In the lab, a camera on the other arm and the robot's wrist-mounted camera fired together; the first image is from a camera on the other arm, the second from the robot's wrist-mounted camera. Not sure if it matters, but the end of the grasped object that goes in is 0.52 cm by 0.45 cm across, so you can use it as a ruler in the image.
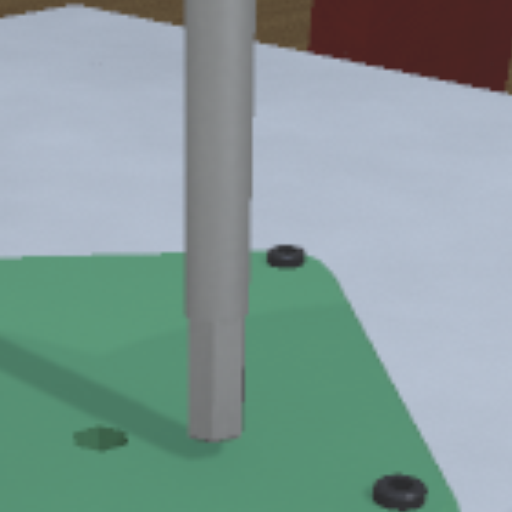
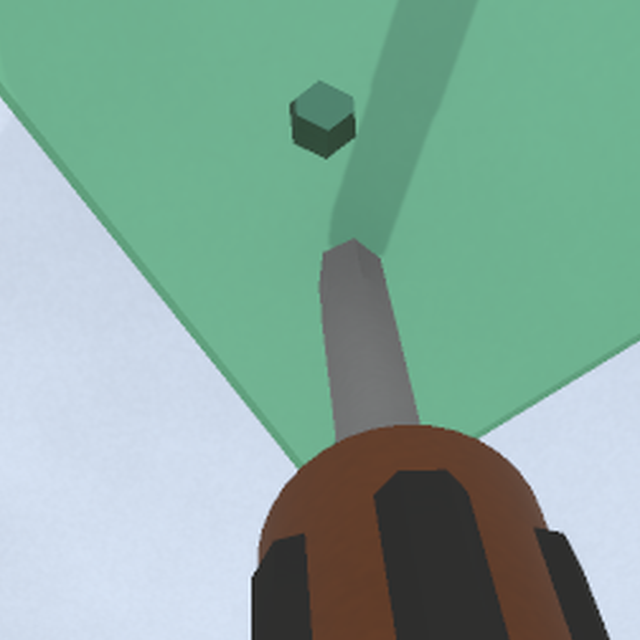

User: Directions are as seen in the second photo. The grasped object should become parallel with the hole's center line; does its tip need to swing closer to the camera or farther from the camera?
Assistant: Closer
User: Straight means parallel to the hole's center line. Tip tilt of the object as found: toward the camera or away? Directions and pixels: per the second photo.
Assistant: As found, the tip is tilted 6° away from the camera.
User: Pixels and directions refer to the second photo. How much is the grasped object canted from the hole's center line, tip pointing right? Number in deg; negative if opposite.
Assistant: -4
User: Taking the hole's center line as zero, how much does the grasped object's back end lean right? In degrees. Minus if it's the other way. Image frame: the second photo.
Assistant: +4
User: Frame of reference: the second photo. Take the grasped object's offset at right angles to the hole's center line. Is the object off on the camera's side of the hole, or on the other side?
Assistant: the other side
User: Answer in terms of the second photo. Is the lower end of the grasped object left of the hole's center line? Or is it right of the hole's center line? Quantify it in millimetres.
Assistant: Right, 2.7 mm
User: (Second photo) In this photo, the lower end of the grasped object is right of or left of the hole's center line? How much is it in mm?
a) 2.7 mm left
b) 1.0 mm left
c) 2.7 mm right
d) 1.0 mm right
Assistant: c
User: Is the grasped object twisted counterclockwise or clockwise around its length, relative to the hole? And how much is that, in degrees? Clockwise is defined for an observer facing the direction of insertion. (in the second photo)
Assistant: Clockwise, 13 degrees
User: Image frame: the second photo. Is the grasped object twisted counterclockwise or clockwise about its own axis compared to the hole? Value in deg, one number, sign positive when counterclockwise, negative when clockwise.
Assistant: -13
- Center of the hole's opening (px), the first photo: [100, 438]
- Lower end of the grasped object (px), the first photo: [215, 434]
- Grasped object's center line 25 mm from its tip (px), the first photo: [219, 106]
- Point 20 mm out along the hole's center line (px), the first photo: [103, 199]
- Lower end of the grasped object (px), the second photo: [349, 271]
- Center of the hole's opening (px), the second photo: [322, 120]
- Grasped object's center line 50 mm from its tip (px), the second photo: [403, 576]
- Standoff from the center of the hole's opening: 1.9 mm
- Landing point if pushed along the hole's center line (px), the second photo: [349, 261]
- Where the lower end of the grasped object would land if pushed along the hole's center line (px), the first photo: [214, 456]
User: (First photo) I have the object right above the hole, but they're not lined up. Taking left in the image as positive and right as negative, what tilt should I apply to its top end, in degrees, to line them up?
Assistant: -3°
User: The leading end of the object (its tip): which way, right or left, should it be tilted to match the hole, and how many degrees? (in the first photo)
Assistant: Left, 3°
